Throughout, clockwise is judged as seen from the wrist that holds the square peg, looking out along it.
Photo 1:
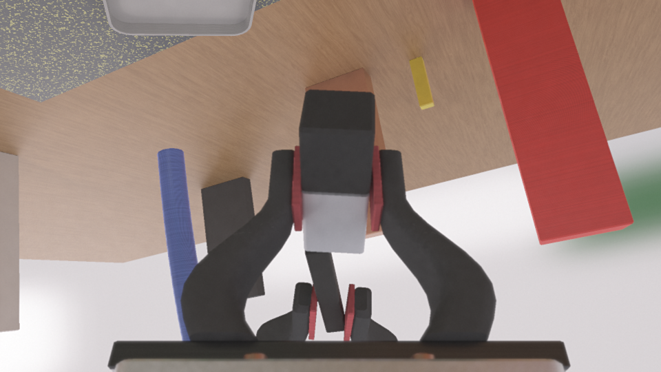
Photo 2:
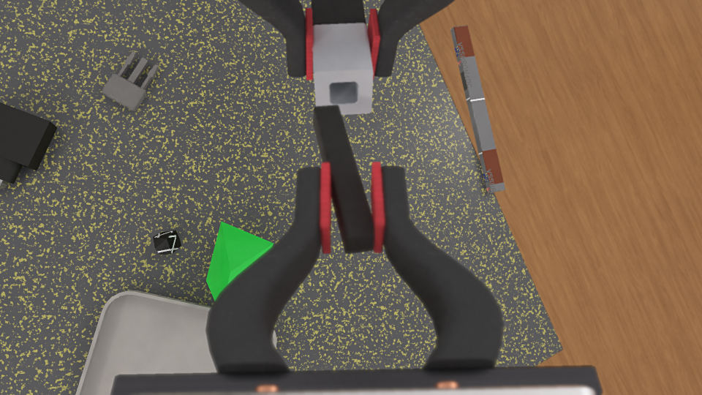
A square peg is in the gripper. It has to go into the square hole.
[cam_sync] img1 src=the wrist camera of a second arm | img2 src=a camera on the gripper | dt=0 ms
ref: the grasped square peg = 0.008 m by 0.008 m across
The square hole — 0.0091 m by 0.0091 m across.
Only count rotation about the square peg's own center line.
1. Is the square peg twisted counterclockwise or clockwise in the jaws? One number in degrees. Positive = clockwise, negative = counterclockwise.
6
